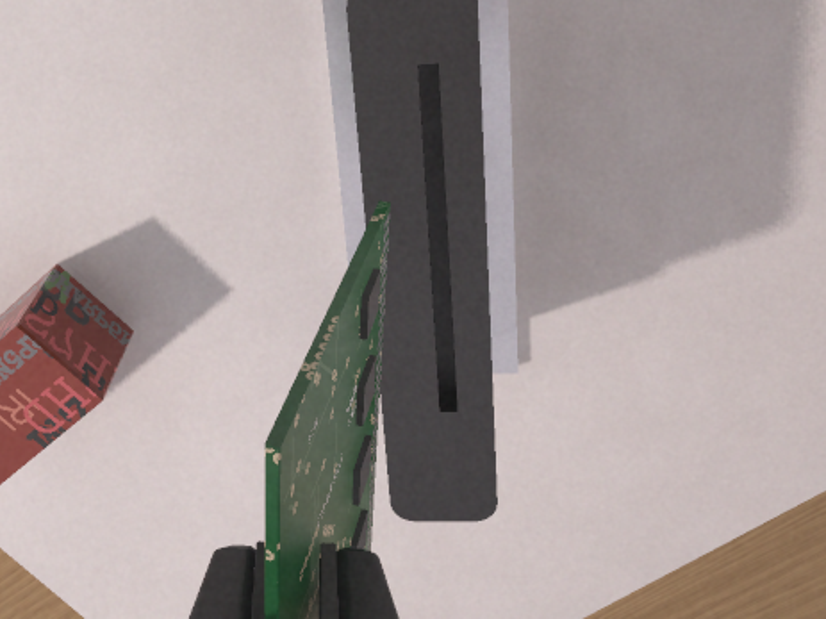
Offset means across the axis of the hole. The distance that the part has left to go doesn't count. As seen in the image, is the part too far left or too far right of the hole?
Too far left
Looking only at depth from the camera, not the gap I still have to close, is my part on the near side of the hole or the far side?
It's on the far side.
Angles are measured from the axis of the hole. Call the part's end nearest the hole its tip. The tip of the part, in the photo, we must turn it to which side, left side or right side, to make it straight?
left
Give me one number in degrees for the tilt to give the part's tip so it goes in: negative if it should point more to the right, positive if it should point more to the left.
+11°
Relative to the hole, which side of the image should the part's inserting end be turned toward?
Left
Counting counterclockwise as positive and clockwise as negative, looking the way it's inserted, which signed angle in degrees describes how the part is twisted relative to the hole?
-7°
